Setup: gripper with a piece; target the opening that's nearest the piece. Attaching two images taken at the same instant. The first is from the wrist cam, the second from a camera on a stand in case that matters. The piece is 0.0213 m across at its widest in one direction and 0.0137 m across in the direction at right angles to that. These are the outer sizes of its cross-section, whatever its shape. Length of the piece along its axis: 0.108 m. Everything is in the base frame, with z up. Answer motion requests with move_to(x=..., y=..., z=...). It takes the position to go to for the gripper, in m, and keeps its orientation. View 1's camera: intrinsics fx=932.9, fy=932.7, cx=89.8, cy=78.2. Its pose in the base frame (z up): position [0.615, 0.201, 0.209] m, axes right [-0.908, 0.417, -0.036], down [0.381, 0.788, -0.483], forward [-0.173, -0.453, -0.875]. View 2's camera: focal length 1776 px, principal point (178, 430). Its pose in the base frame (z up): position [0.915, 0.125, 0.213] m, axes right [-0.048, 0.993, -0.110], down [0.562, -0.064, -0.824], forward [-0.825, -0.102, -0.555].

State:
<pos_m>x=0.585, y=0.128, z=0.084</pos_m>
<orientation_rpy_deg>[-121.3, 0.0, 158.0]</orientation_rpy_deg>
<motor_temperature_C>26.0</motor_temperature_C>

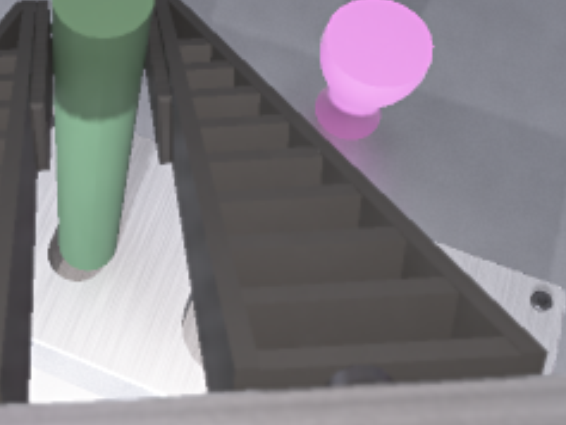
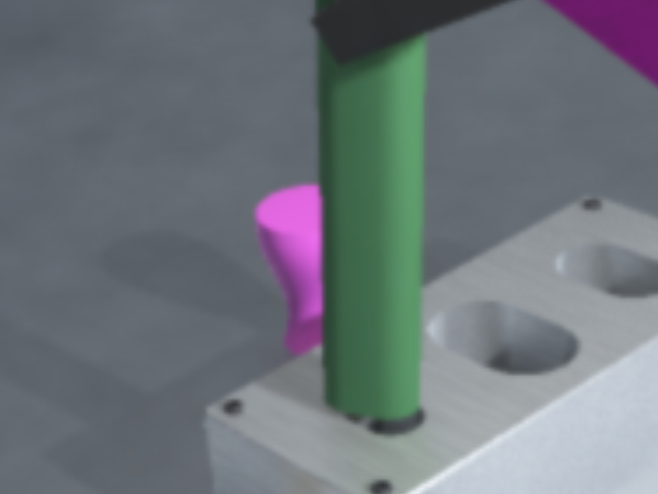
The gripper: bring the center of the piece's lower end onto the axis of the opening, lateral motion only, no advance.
move_to(x=0.587, y=0.130, z=0.084)
